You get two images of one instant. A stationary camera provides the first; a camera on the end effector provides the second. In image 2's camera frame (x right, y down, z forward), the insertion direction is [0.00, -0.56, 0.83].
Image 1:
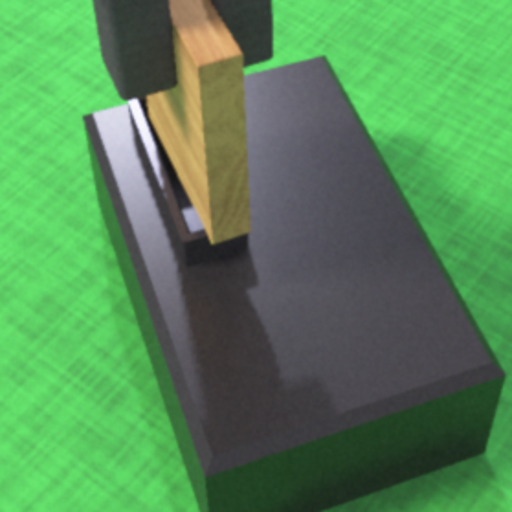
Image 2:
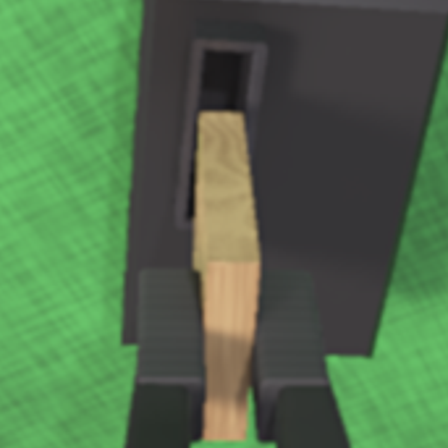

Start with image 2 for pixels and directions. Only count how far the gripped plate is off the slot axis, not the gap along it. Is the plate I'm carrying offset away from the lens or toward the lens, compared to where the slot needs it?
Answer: It's offset away from the lens.
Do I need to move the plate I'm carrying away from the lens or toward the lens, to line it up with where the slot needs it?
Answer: I need to move it toward the lens.
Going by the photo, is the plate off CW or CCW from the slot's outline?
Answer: It's off 3° CCW.
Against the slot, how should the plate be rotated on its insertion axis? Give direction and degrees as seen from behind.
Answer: Clockwise 3°
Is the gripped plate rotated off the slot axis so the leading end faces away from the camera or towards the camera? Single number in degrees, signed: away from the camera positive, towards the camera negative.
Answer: 2
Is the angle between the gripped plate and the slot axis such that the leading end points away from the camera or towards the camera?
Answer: Away
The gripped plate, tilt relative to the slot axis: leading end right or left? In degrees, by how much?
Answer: 0°
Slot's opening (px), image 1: x=184, y=155
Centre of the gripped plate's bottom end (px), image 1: x=197, y=171
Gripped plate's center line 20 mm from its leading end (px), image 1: x=190, y=89
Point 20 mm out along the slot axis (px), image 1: x=177, y=77
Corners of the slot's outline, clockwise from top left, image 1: x=138, y=98, x=178, y=88, x=234, y=218, x=190, y=230
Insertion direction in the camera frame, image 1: [-0.02, 0.69, 0.73]
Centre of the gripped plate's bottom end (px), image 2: x=216, y=196
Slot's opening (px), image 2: x=218, y=141
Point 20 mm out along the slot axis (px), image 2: x=224, y=211
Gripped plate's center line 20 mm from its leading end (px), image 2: x=221, y=268
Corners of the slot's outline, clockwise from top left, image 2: x=204, y=51, x=253, y=54, x=231, y=222, x=187, y=220
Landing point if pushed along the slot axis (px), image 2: x=215, y=181
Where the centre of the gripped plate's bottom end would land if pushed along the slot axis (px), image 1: x=199, y=187
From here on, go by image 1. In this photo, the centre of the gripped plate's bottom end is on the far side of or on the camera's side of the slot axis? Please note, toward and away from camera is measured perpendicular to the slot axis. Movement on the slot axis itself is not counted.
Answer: Camera's side
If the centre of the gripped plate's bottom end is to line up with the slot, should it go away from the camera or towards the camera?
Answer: Away
